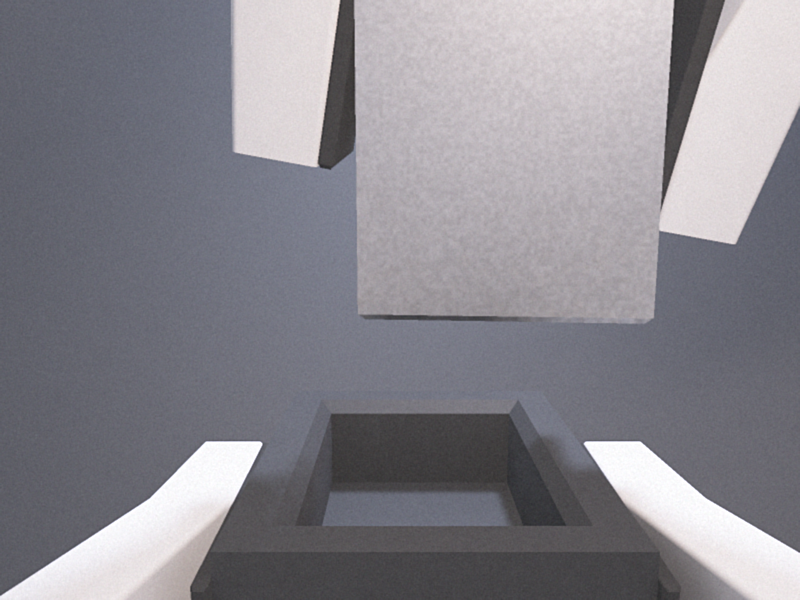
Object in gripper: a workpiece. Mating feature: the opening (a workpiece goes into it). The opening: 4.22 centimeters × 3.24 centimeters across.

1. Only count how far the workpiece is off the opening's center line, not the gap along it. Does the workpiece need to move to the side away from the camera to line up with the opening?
Yes

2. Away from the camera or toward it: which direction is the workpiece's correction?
Away from the camera.

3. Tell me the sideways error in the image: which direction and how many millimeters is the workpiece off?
Right, 9 mm

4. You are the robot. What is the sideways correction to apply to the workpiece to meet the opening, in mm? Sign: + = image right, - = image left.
-9 mm
